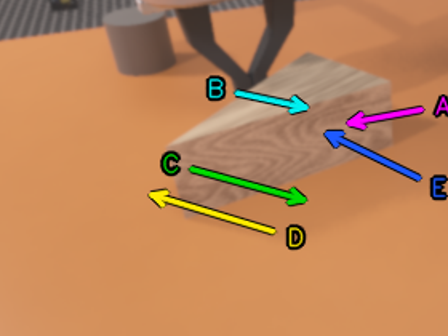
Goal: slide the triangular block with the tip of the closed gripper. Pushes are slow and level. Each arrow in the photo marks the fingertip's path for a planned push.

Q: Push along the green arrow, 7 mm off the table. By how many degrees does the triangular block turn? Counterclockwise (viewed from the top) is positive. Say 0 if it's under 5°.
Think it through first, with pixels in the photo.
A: The push goes from [191, 169] to [303, 199].
In the photo, it goes mostly right.
The center of mass is at [300, 122]. Projected to the push's height, it's at [302, 142].
The push's line passes below the center of mass.
Pushing right, below the center of mass, turns it counterclockwise.
Answer: 52
